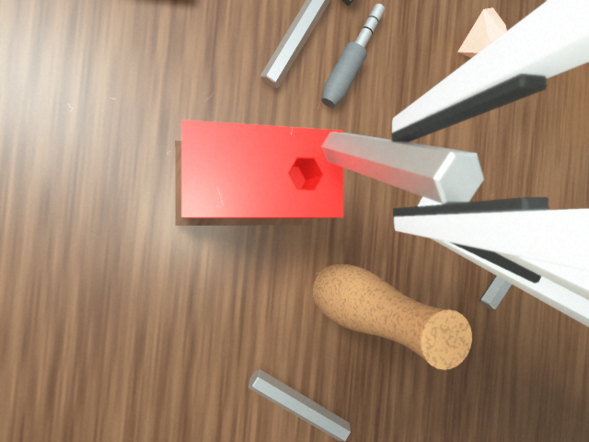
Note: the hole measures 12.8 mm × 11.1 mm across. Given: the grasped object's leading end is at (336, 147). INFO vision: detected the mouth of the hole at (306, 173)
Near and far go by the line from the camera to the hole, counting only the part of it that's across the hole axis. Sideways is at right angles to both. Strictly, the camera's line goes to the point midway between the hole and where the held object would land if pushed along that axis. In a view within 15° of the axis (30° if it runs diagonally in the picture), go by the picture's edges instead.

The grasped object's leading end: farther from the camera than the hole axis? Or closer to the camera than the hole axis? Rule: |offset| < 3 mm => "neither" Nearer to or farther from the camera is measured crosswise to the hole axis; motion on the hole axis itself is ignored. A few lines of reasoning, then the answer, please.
Tip at (336, 147), hole at (306, 173)
Gap along the axis ≈ 11.3 mm
Pushed straight in, it lands at (324, 152)
Its miss has a component of 25.1 px farther from the camera
Scale that way ≈ 2.63 px/mm
Offset = 25.1 / 2.63 = 9.5 mm
Final answer: Farther
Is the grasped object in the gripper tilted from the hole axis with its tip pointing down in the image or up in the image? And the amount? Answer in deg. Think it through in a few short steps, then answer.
Tip at (336, 147)
50 mm back along its center line: (422, 169)
If it were straight, that would be at (425, 102)
The difference has a component of 59.5 px down in the image
At about 4.76 px/mm, that's 59.5 / 4.76 = 12.5 mm
Its rear end leans asin(12.5 / 50) = 14° that way, so its tip points up in the image
Final answer: 14 degrees up
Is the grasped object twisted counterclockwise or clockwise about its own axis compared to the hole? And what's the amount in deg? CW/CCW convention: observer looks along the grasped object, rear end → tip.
1 degree counterclockwise
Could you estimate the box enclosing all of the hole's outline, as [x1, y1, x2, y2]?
[290, 157, 322, 189]
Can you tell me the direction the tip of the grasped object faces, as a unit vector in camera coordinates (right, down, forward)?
[-0.27, -0.28, 0.92]
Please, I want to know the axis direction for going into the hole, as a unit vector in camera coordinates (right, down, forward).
[-0.27, -0.01, 0.96]
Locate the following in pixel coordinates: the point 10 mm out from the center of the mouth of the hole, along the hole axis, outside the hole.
(315, 170)
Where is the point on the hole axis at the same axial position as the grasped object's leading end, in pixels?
(316, 169)
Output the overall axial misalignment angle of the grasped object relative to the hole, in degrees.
16
